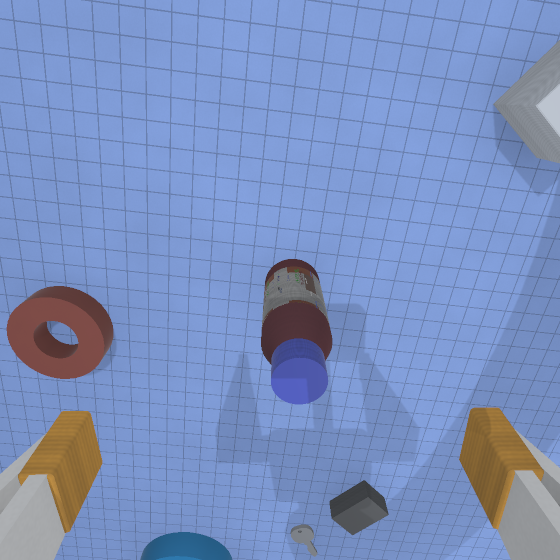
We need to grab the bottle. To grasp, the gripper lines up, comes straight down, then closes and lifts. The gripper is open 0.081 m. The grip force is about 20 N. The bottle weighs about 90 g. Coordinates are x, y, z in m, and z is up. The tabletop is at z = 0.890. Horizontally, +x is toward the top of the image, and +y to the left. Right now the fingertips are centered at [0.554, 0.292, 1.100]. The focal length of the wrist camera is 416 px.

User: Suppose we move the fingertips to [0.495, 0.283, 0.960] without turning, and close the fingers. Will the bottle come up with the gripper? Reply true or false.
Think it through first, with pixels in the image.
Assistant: Open fingertips: [225, 335] and [363, 334]
Their height above the table: 0.070 m
Way in: clear.
The fingers overlap it by 0.044 m from their tips.
Width at the pads: 0.039 m
Once gripped, the pads press on it head-on.
Weight: about 90 g
Center of mass: [294, 318], 0.001 m horizontally from the middle of where it's gripped
The pads can hold that.
Answer: true

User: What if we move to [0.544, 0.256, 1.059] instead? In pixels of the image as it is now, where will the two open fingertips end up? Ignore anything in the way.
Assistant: [265, 364] and [517, 362]
